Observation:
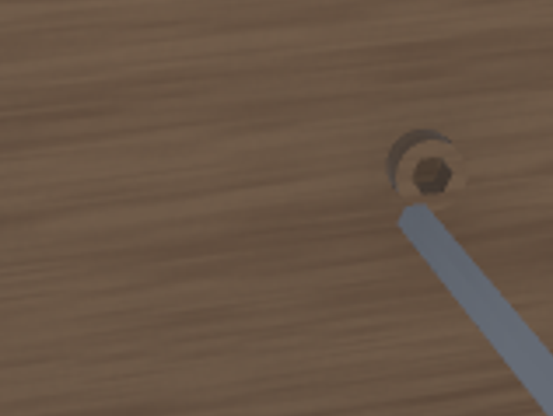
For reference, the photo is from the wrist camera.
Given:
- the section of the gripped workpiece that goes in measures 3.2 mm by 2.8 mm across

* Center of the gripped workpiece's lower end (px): [415, 219]
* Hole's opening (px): [431, 175]
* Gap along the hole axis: 8 mm
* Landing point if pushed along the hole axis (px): [395, 194]
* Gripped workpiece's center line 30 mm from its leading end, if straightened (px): [511, 342]
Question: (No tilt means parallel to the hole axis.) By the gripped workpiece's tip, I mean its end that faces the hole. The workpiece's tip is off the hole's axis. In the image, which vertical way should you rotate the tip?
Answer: Down
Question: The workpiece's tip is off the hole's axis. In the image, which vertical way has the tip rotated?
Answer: Up
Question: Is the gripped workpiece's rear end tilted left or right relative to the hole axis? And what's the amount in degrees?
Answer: Right, 4 deg
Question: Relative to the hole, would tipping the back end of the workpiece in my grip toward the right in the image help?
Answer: No
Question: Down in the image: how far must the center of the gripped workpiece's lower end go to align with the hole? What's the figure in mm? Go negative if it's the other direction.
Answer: -1
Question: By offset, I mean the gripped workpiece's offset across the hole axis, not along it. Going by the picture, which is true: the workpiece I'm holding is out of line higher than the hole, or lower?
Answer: lower
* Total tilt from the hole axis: 7 deg
